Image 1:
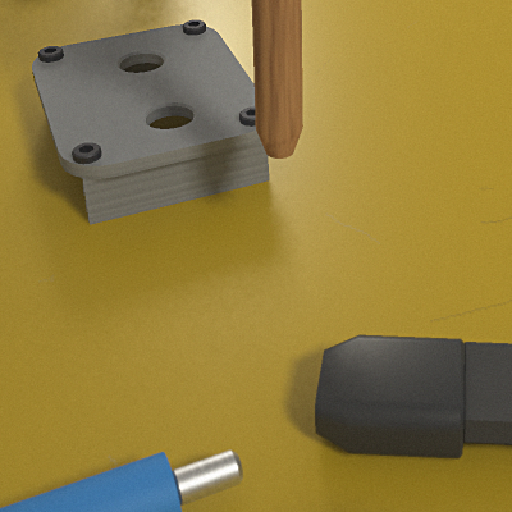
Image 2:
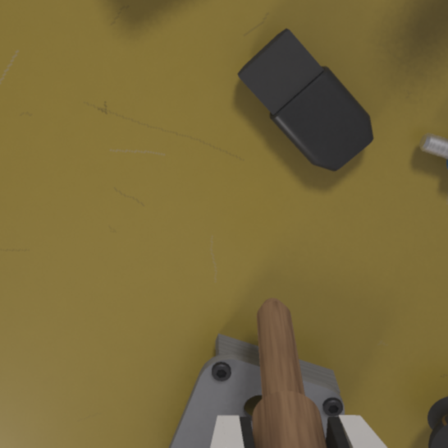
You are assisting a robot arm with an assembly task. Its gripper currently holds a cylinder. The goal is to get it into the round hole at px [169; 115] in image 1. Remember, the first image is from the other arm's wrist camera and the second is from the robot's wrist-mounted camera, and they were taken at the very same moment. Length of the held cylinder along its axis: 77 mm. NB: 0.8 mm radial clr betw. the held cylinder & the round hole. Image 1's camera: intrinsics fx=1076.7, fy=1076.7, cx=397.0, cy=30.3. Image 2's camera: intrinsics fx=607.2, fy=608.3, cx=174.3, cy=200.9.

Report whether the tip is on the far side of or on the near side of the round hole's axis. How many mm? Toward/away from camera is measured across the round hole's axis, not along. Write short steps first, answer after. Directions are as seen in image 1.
Image 1: tip at (279, 151), round hole at (169, 115)
Image 2: tip at (272, 306), round hole at (260, 410)
Let g be the gap along the axis, d the offset away from image 1's camera, and s the offset to the right in image 1
s ≈ 23.1 mm
In image 1 it looks -10.0 mm out along the axis: 0.87 g + 0.49 d - 0.03 s = -10.0
In image 2 it looks 7.0 mm across the axis (right is positive): -0.65 d - 0.76 s = 7.0
Solving: g = 10.6 mm, d = -37.8 mm
=> near side, 37.8 mm
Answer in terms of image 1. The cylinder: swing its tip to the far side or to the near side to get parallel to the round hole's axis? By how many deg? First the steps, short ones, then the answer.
If it were straight, the cylinder would be seen about 58° from end-on
It's seen about 59° from end-on
Its tail end leans 59 - 58 = 1° to the far side, so its tip points to the near side
=> far side, 1°
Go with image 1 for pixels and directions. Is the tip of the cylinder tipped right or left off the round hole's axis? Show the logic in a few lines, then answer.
Tip at (279, 151)
30 mm back along its center line: (277, 17)
If it were straight, that would be at (272, 18)
The difference has a component of 5.2 px right
At about 5.21 px/mm, that's 5.2 / 5.21 = 1.0 mm
Its tail end leans asin(1.0 / 30) = 2° that way, so its tip points left
=> left
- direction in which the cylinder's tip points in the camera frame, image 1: [-0.03, 0.91, 0.41]
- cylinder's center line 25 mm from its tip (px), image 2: (278, 356)
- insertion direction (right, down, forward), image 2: [0.05, -0.33, 0.94]
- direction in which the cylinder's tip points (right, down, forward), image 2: [0.09, -0.33, 0.94]
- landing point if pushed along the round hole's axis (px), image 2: (269, 289)
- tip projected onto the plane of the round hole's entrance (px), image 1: (282, 194)
